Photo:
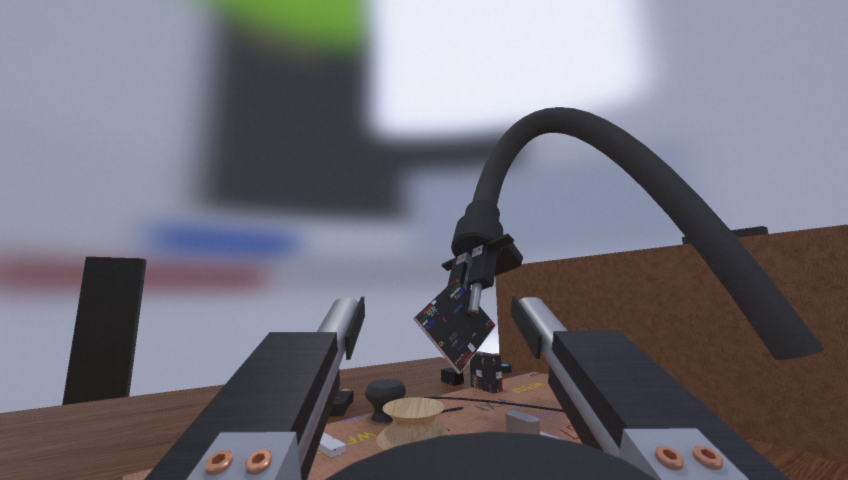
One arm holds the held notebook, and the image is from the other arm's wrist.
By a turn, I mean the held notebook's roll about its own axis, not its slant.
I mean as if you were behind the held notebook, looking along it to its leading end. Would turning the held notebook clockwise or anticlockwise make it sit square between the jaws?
anticlockwise
